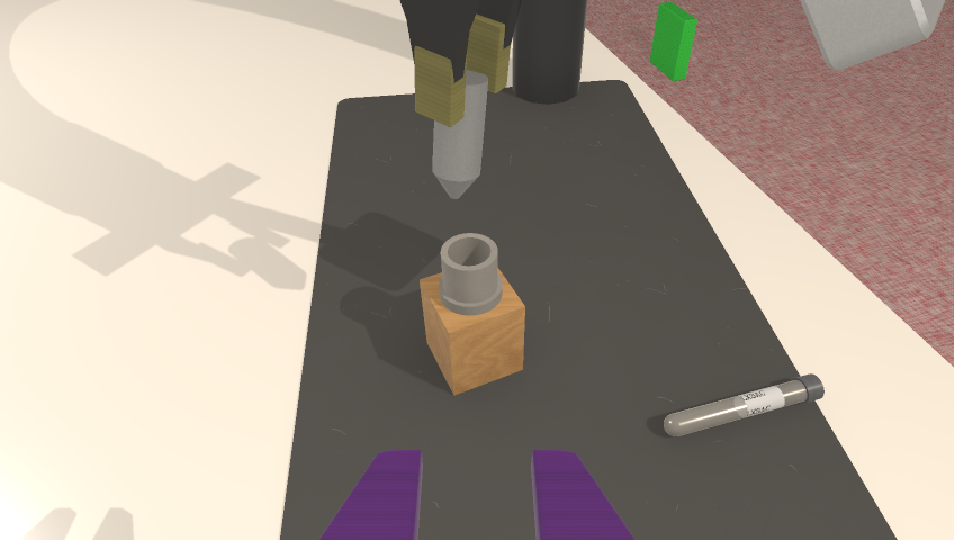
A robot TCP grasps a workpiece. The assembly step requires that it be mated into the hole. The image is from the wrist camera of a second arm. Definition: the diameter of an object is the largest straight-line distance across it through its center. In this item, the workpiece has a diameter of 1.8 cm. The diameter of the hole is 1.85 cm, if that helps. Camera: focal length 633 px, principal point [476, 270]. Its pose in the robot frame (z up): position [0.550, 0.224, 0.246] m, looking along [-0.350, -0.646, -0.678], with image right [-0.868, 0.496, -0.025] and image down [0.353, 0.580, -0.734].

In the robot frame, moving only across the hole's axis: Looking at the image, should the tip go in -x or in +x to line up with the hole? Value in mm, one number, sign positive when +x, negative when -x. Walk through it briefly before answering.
Move right ≈ 4.7 mm, along [-0.89, 0.45, 0.00]
Move away from the camera ≈ 6.2 mm, along [-0.45, -0.89, 0.00]
x: 4.7 × -0.89 + 6.2 × -0.45 = -7.0 mm
Final answer: -7.0
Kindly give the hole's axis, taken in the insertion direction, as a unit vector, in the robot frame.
[0.00, 0.00, -1.00]
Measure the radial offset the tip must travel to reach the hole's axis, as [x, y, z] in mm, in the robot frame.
[-7.0, -3.4, 0.0]
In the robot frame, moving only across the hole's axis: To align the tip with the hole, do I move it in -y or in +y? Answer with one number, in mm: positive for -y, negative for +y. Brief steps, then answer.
Move right ≈ 4.7 mm, along [-0.89, 0.45, 0.00]
Move away from the camera ≈ 6.2 mm, along [-0.45, -0.89, 0.00]
y: 4.7 × 0.45 + 6.2 × -0.89 = -3.4 mm
Final answer: 3.4
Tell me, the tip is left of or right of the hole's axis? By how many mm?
4.7 mm left
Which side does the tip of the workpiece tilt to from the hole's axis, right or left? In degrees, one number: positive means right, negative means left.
-6
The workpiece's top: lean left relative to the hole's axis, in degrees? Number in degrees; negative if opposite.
-6
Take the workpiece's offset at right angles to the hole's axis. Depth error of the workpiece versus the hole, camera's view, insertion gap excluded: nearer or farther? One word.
nearer
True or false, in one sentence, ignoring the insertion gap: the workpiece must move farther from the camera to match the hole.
True, it must move farther from the camera.
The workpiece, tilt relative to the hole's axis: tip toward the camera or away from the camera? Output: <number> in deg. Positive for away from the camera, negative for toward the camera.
-9
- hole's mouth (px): [469, 251]
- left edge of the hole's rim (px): [447, 252]
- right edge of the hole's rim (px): [490, 250]
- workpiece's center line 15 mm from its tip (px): [457, 160]
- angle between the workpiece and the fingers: 13 degrees
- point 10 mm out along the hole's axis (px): [468, 233]
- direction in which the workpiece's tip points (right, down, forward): [-0.08, 0.83, 0.55]
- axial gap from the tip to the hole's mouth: 33.4 mm
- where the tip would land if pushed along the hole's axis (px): [458, 261]
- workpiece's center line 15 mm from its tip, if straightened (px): [452, 163]
